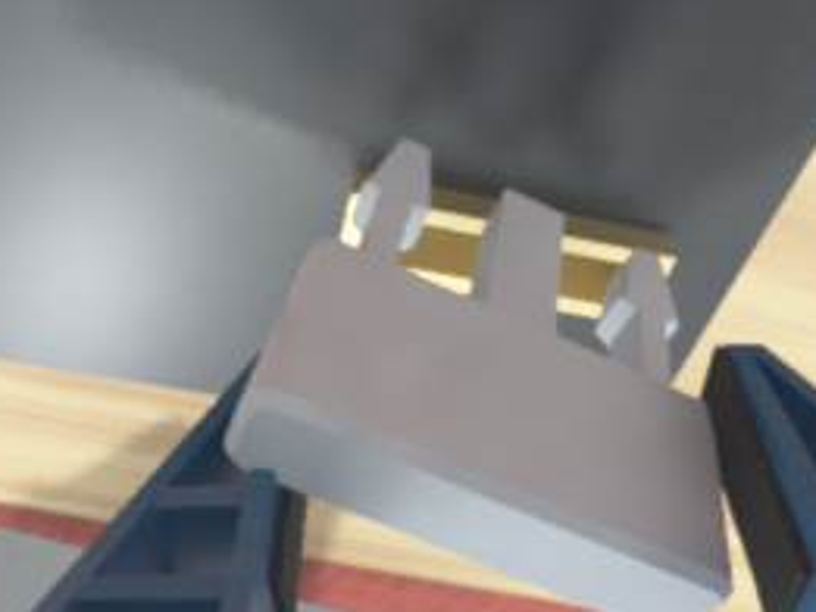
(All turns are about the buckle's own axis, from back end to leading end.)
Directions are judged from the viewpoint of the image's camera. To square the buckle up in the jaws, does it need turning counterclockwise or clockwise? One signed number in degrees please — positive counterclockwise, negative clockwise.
23
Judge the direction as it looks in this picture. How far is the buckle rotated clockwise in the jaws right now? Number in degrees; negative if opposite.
23
